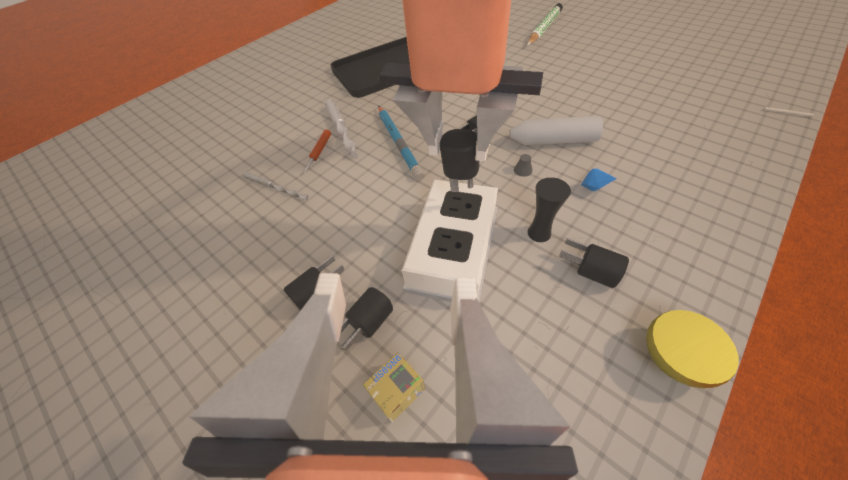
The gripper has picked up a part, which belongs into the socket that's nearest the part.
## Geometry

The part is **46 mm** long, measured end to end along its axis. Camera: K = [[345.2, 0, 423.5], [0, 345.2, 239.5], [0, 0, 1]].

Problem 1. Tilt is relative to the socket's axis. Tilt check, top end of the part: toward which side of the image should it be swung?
Right
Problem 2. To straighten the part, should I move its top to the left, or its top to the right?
Top to the right
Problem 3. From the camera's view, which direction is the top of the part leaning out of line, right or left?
Left
